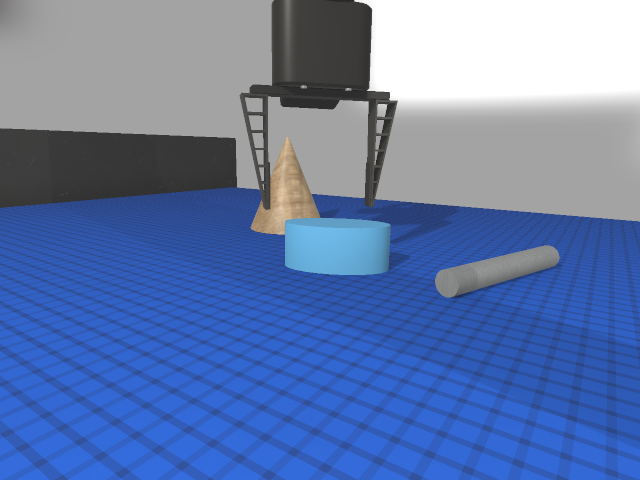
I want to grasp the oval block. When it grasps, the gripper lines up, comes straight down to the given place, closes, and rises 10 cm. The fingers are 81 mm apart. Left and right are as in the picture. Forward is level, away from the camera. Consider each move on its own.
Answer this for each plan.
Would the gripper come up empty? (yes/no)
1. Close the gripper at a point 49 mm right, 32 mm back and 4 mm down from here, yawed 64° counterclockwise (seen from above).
yes
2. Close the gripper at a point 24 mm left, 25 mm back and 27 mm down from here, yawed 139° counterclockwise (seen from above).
yes
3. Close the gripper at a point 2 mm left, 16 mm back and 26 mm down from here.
yes
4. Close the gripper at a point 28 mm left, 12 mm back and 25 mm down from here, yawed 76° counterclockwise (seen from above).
yes
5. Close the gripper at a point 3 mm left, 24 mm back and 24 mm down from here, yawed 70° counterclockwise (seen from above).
no
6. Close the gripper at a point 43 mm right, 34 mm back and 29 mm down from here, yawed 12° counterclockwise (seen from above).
yes
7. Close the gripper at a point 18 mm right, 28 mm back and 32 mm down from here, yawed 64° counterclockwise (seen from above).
no
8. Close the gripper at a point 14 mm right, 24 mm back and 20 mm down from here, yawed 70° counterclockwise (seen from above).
no
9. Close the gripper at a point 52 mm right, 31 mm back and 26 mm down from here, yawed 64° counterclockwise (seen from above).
yes
